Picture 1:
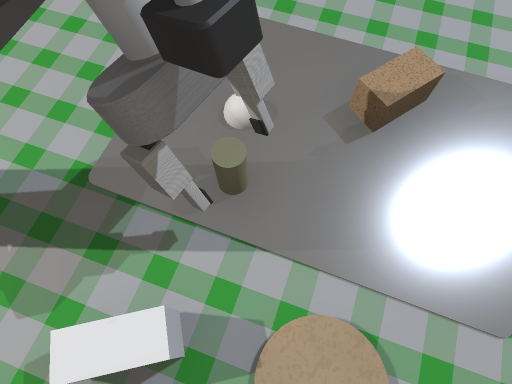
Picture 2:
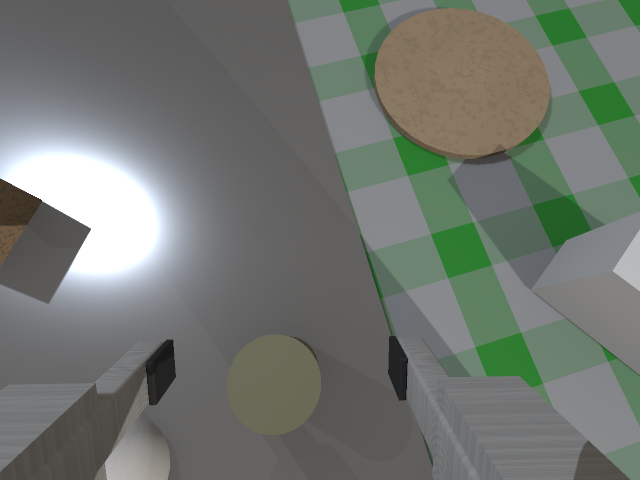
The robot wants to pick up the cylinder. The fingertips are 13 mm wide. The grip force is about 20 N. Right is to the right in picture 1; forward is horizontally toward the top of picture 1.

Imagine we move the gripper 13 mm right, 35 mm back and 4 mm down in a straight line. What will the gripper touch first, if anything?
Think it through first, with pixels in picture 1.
Path of the gripper's tip: (235, 165) to (252, 208)
Height above the table: 38 mm to 34 mm
Nothing is in the way.
Answer: Nothing
